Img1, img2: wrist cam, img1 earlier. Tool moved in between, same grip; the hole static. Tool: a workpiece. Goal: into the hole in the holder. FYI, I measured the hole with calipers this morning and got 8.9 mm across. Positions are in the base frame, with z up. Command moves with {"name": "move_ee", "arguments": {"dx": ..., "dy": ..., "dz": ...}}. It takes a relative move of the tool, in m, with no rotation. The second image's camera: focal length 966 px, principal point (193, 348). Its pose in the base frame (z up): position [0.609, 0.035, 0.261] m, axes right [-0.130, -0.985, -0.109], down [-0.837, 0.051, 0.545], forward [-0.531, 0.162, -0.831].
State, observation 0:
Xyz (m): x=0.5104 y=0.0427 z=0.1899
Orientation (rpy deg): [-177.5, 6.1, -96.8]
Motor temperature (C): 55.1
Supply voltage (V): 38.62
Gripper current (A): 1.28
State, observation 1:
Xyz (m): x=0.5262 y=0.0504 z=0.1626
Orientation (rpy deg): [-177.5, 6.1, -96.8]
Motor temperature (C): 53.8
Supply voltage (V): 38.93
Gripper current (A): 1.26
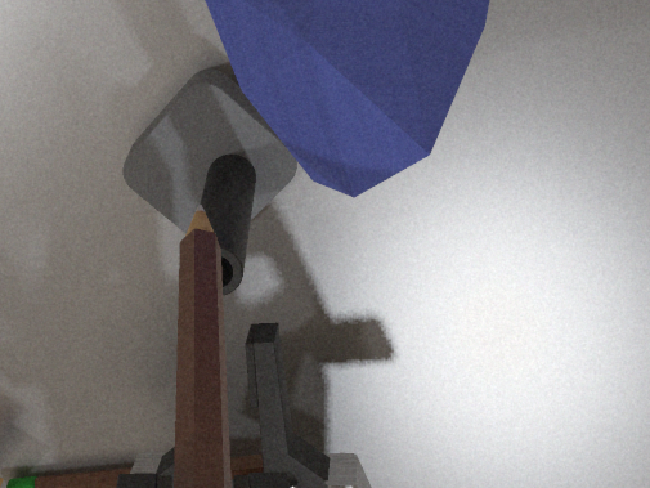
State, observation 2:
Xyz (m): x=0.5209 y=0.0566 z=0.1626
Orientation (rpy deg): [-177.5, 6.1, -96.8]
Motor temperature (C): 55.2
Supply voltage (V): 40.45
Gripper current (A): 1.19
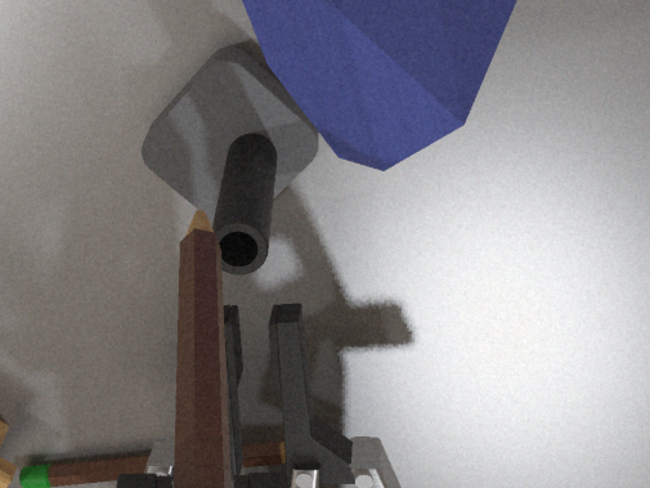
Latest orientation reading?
[-177.5, 6.1, -96.8]

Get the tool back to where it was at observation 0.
{"name": "move_ee", "arguments": {"dx": -0.0105, "dy": -0.0139, "dz": 0.0273}}

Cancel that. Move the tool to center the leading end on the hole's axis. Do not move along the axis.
{"name": "move_ee", "arguments": {"dx": -0.0140, "dy": -0.0062, "dz": 0.0000}}
